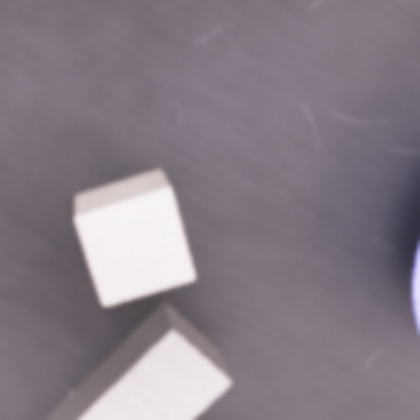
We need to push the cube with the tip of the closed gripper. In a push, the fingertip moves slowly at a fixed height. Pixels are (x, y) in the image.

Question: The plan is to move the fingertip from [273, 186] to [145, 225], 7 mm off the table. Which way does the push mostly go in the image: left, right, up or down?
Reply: left

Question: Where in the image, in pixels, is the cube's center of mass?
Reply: [133, 235]

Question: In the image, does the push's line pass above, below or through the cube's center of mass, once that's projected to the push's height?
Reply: Through it

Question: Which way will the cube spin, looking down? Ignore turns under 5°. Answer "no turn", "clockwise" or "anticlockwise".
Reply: no turn
